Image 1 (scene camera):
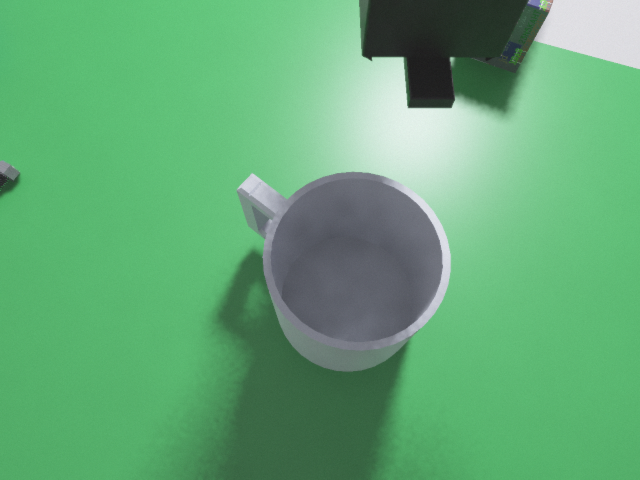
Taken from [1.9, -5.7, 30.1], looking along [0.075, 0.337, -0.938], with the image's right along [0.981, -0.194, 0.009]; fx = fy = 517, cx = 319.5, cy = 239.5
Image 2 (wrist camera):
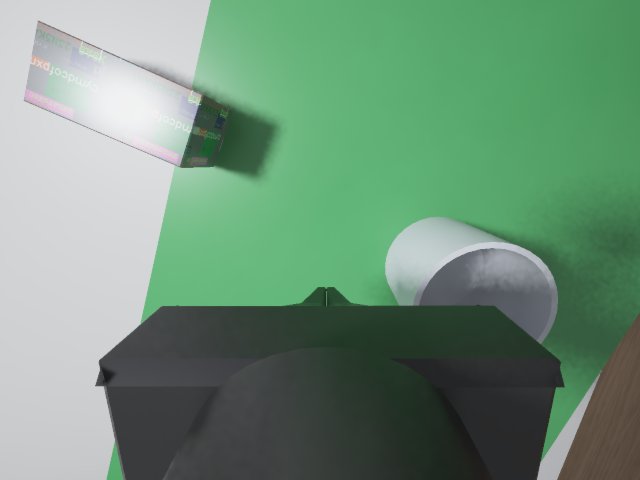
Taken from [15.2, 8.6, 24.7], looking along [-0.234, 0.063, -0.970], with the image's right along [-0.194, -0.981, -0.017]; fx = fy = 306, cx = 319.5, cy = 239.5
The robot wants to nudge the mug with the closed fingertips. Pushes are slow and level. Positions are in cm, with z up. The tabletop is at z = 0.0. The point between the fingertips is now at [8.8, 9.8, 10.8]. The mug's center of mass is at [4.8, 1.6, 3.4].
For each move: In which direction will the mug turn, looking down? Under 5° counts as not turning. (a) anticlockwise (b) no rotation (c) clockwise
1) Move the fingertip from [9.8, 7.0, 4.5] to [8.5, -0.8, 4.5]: c
